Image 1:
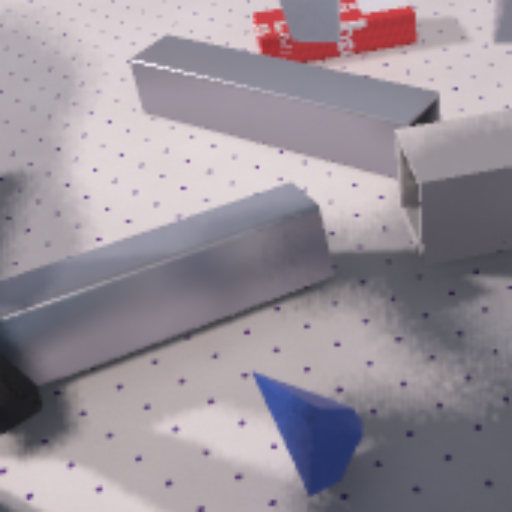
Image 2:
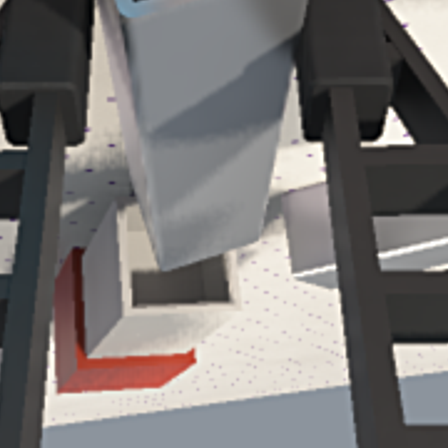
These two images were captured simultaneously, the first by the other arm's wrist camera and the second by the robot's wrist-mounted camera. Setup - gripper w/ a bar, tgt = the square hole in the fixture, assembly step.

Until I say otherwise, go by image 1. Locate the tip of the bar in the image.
[312, 228]
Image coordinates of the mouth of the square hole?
[409, 197]
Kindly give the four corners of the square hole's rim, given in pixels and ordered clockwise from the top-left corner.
[397, 140], [417, 185], [420, 254], [401, 207]
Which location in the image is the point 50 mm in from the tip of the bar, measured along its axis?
[117, 298]
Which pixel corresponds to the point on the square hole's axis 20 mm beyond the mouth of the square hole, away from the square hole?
[331, 211]
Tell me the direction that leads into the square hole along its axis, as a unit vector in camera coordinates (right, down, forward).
[0.98, -0.19, 0.10]
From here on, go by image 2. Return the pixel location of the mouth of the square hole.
[178, 252]
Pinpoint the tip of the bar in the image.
[194, 206]
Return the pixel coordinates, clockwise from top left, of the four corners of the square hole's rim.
[126, 205], [220, 204], [231, 300], [133, 304]
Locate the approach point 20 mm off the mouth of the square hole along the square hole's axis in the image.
[201, 225]
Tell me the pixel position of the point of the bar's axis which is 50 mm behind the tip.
[193, 104]
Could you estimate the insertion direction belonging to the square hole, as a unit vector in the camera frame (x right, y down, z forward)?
[-0.22, 0.44, 0.87]
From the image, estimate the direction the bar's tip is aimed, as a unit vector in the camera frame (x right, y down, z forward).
[0.02, 0.43, 0.90]
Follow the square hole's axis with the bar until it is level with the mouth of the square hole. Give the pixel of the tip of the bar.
[165, 243]
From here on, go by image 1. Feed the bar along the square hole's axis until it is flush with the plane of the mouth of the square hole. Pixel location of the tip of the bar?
[411, 210]
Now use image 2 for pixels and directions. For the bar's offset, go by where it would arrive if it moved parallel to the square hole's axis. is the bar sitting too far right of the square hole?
no
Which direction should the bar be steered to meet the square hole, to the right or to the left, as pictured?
It should be steered to the right.
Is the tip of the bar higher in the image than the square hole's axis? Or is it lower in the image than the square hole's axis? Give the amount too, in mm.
Higher, 1.9 mm
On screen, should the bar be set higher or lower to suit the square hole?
lower
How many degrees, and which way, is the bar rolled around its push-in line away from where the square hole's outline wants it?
12.5° counterclockwise.
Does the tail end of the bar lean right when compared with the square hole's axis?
No
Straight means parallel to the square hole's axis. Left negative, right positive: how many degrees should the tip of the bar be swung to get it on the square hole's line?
-14.1°
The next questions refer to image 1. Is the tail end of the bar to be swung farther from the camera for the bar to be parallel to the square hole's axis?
Yes
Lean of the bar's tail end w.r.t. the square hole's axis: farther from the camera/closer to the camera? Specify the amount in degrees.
Closer, 11.2 degrees
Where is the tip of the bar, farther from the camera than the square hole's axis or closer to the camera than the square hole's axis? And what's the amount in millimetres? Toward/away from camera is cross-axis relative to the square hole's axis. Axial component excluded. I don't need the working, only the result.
Closer, 0.8 mm
